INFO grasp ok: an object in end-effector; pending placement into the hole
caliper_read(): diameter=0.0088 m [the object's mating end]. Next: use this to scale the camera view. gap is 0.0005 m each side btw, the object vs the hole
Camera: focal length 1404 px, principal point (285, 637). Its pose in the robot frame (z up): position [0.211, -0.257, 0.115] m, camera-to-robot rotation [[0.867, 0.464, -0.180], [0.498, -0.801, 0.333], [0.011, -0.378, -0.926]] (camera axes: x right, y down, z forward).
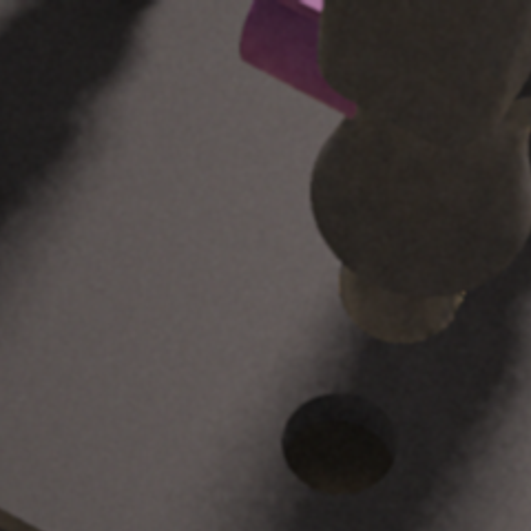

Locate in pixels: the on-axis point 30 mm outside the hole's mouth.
(361, 205)
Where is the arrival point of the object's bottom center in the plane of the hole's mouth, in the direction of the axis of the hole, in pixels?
(379, 431)
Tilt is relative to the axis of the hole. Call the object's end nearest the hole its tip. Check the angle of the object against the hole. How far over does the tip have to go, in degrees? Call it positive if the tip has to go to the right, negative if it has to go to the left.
+2.6°
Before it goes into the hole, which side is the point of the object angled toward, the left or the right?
It's angled toward the left.
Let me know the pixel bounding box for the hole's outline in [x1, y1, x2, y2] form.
[281, 393, 397, 494]
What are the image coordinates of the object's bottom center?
(399, 289)
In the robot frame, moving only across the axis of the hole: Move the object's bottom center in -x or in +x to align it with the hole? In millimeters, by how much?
2.3 mm -x
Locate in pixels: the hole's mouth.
(339, 442)
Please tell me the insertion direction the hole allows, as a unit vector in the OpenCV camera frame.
[-0.01, 0.38, 0.93]
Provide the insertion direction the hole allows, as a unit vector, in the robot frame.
[0.00, 0.00, -1.00]
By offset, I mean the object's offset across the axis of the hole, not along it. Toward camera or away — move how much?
1.6 mm toward the camera.
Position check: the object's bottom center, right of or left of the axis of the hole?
Right
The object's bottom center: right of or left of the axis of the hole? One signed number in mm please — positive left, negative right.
-3.2
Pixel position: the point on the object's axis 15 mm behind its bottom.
(428, 168)
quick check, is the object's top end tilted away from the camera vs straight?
no
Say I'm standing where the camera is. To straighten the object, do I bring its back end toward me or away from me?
Away
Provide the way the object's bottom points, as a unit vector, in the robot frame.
[-0.09, 0.10, -0.99]
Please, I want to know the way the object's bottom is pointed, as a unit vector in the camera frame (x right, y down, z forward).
[-0.04, 0.25, 0.97]
